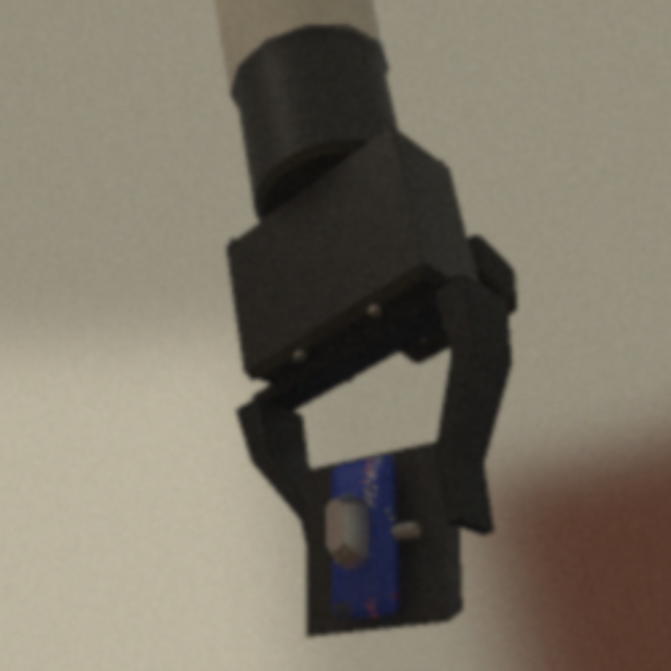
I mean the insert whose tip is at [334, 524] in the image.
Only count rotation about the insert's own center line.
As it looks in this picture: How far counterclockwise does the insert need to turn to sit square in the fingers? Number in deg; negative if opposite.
11
